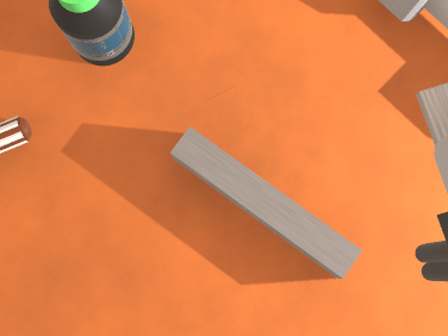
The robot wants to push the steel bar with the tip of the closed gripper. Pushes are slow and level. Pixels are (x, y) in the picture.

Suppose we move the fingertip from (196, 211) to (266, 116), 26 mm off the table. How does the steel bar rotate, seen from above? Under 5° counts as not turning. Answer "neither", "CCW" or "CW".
CW
